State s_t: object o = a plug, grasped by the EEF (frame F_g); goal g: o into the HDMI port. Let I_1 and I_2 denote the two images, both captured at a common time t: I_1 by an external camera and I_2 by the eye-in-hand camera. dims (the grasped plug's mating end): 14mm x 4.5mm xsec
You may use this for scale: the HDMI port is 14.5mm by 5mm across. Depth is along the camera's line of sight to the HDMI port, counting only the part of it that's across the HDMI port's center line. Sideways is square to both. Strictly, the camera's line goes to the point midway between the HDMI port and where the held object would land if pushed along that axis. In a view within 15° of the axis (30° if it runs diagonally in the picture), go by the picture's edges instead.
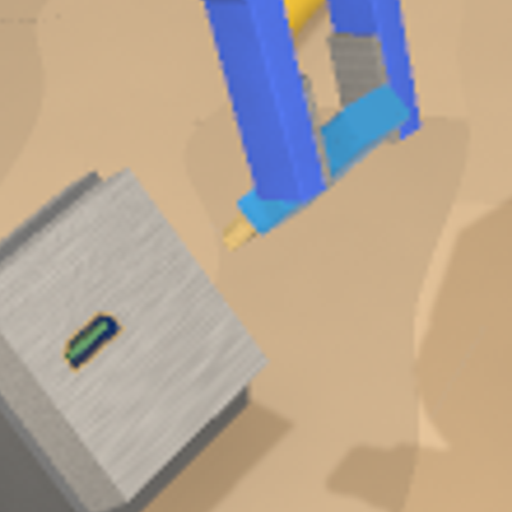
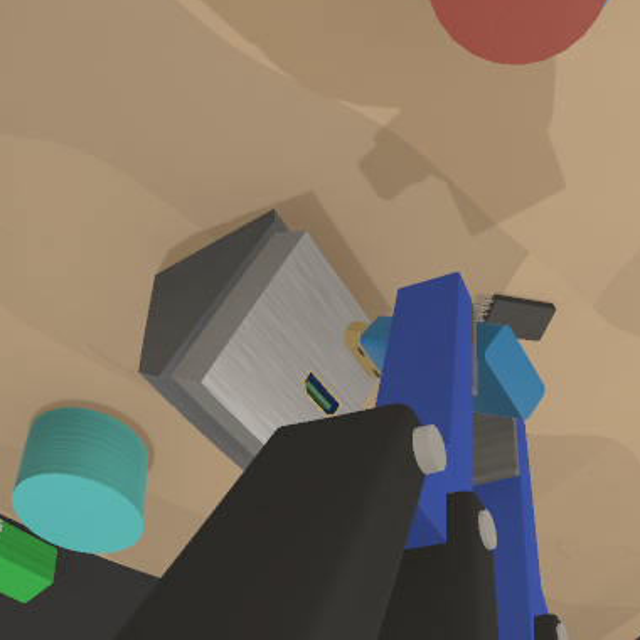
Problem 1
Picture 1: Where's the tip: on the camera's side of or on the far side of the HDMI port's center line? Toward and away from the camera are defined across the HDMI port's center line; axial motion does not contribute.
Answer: Far side
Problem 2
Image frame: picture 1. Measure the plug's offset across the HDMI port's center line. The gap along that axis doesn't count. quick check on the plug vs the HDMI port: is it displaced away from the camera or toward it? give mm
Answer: away from the camera, 22 mm
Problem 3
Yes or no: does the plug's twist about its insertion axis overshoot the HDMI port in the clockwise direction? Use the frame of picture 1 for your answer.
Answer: Yes
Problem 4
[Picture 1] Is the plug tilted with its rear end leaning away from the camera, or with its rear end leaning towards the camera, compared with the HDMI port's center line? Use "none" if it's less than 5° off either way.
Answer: Away
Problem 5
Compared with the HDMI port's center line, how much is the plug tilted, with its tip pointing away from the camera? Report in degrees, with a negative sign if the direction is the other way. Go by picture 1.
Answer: -6.7
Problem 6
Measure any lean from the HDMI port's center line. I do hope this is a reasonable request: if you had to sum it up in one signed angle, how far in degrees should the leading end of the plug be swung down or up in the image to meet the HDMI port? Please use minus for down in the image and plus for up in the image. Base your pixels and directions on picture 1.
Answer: +11.3°
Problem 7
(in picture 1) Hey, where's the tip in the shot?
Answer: [243, 229]
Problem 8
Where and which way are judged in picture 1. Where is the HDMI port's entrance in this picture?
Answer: [90, 339]
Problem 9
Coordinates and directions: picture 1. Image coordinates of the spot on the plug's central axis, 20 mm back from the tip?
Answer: [306, 174]
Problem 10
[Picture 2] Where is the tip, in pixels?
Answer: [362, 353]
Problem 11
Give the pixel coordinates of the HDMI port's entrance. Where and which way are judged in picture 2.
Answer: [321, 396]
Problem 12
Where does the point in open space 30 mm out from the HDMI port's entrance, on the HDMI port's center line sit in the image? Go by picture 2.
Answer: [417, 409]
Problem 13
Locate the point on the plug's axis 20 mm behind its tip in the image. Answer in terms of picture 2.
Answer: [428, 362]
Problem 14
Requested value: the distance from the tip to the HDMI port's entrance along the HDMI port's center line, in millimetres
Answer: 28
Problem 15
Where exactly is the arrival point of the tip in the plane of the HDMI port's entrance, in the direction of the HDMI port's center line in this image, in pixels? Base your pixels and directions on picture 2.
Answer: [270, 344]
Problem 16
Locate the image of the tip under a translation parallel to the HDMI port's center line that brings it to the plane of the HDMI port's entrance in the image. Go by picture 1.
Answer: [156, 273]
